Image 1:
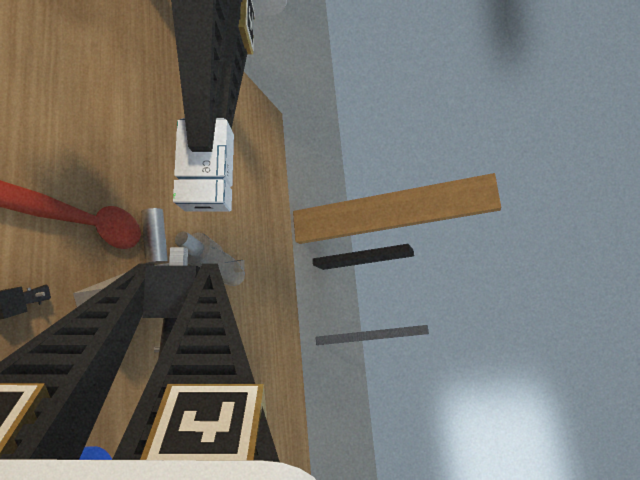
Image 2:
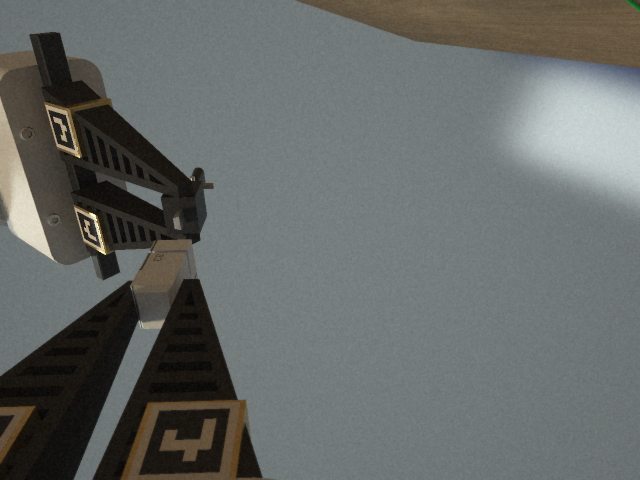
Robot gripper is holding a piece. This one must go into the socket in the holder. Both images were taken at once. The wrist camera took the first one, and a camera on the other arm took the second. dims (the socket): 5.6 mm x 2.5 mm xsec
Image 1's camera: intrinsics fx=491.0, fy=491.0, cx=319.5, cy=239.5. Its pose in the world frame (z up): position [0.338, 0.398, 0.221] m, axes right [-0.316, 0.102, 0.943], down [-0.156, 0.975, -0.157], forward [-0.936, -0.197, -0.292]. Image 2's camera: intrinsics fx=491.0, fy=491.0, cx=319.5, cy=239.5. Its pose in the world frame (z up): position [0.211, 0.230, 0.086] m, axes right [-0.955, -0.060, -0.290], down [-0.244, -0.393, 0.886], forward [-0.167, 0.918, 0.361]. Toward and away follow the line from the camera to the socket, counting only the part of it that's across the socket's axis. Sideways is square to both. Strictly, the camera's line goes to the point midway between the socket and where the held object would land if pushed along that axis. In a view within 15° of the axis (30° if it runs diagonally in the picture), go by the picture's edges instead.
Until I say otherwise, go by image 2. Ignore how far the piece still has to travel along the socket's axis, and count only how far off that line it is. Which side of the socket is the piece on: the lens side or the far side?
the lens side
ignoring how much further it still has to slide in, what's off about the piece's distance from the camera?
it's too close
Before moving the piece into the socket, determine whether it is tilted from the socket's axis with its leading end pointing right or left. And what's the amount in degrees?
0°
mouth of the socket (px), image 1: (203, 207)
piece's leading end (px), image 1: (178, 247)
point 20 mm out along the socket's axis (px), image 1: (200, 281)
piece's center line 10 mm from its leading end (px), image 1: (176, 285)
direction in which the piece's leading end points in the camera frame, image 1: [0.00, -0.99, 0.16]
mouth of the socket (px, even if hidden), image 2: (177, 259)
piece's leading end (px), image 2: (176, 223)
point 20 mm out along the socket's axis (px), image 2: (191, 227)
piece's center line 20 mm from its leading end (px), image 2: (190, 196)
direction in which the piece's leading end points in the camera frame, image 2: [0.03, 0.49, -0.87]
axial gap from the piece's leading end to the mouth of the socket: 11.3 mm
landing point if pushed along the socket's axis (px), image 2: (167, 242)
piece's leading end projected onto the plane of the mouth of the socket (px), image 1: (180, 206)
